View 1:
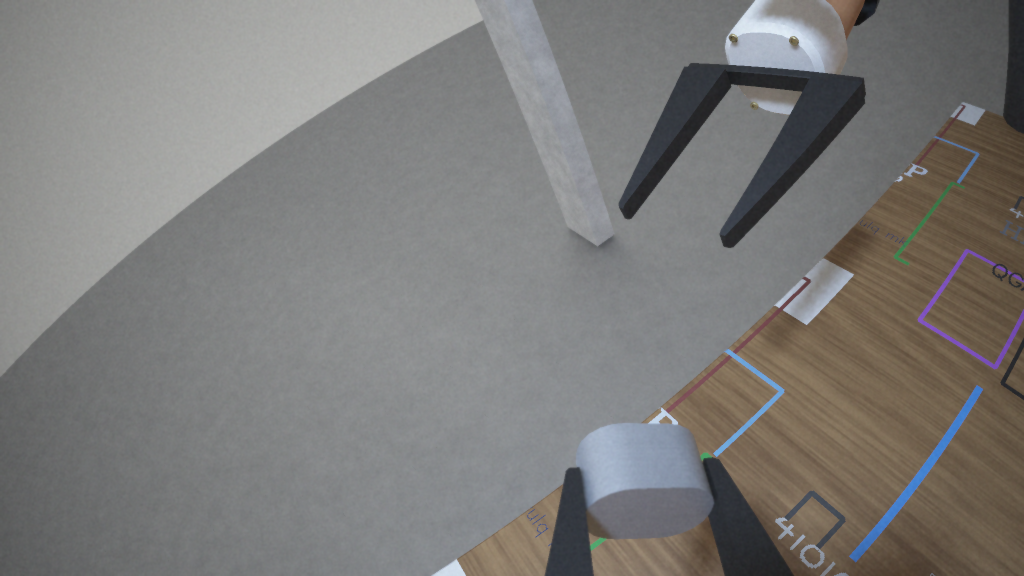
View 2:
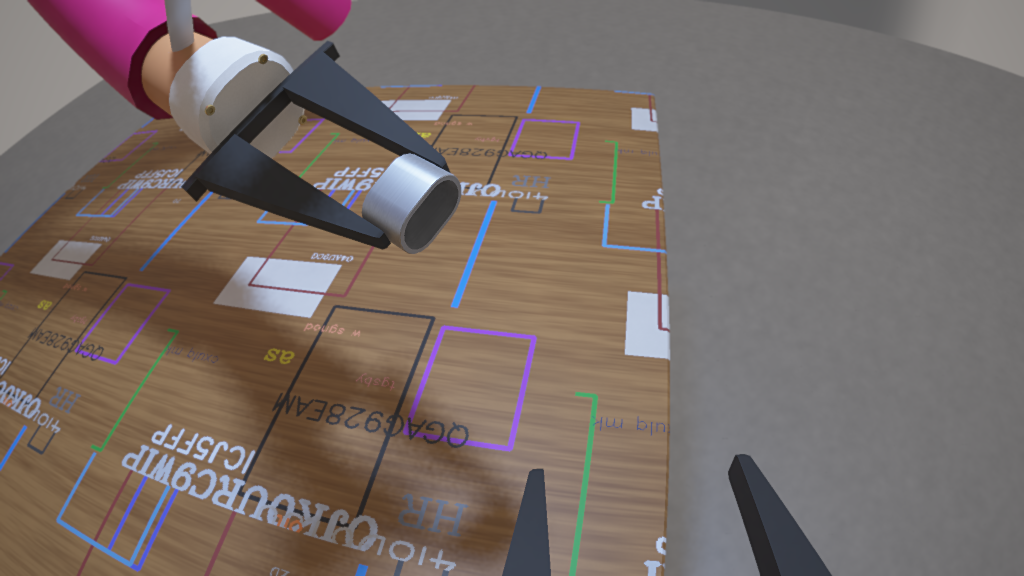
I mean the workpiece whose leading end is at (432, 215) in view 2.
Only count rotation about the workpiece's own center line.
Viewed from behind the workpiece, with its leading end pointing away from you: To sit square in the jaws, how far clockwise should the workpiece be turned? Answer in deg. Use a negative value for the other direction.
-6

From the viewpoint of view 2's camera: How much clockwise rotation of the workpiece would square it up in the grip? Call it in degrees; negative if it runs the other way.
6

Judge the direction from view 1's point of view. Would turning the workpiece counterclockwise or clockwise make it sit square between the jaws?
counterclockwise
